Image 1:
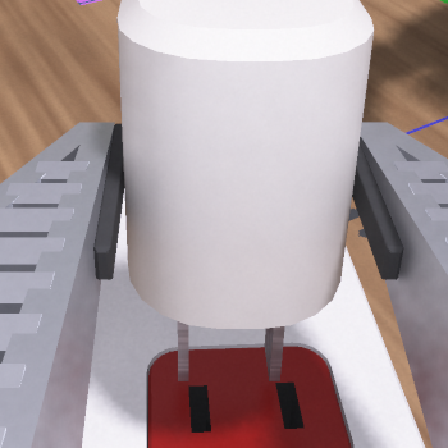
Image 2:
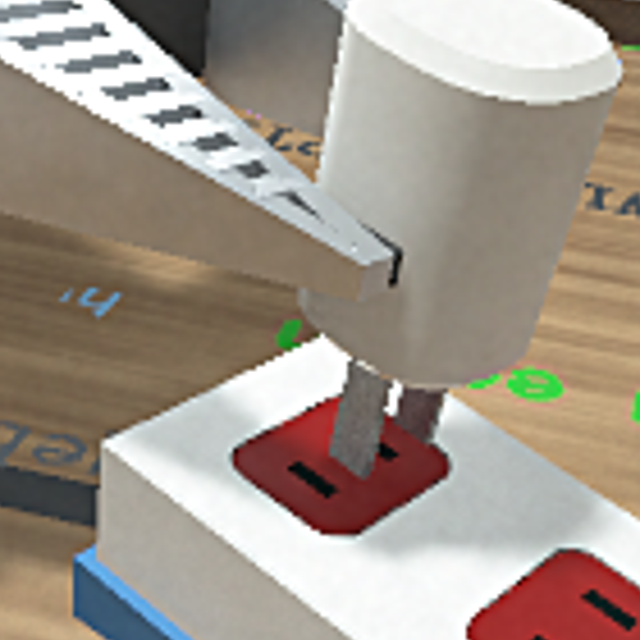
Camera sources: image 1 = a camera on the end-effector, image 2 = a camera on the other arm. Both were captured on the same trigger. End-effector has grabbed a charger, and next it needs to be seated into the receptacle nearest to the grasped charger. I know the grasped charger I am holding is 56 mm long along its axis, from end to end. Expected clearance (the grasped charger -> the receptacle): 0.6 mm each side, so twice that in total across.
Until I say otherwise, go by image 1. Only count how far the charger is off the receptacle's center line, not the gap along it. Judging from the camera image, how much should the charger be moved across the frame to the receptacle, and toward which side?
2.7 mm toward the right
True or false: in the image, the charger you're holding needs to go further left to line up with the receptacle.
False
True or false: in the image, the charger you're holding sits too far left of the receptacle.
True
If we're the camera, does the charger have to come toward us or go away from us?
toward us
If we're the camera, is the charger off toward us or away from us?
away from us
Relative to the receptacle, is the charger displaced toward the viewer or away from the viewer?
Away from the viewer
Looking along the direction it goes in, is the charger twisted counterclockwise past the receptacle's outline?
No.
